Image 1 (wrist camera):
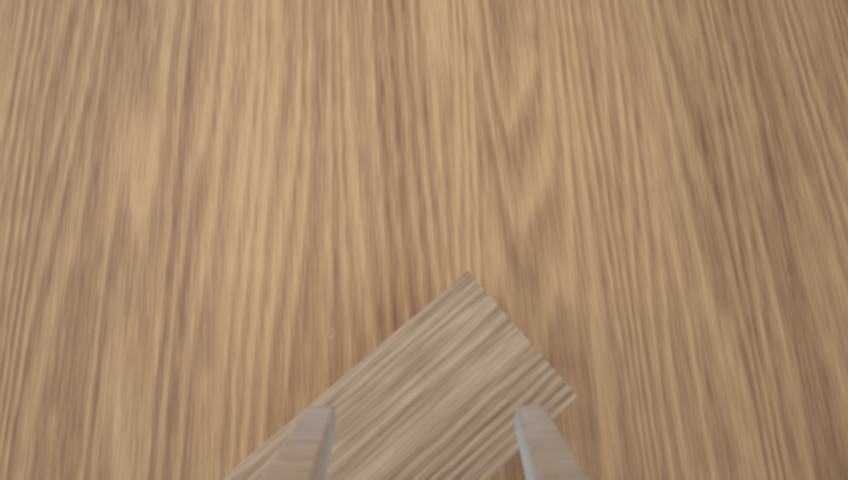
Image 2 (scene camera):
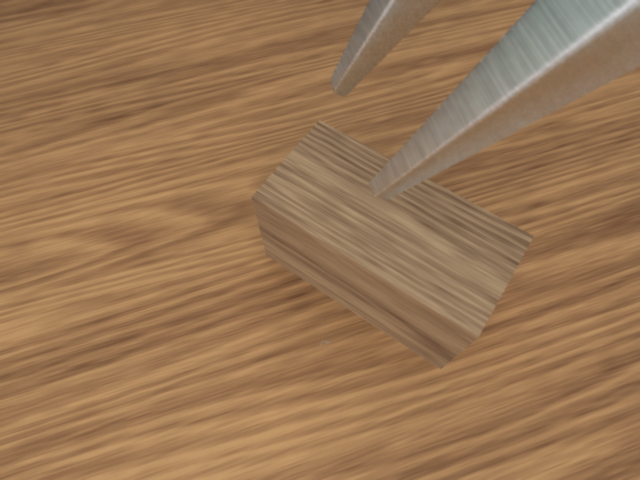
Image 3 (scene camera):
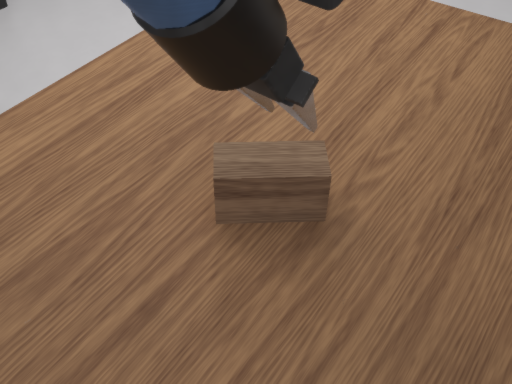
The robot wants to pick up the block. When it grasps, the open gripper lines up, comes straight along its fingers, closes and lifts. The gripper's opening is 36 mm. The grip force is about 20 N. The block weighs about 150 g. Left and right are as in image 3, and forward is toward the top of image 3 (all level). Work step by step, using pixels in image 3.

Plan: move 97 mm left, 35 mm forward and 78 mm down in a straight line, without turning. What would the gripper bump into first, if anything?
Path of the gripper's tip: (291, 118) to (182, 161)
Height above the table: 93 mm to 15 mm
After 63 mm, a finger hits the block at (252, 153).
Answer: The block
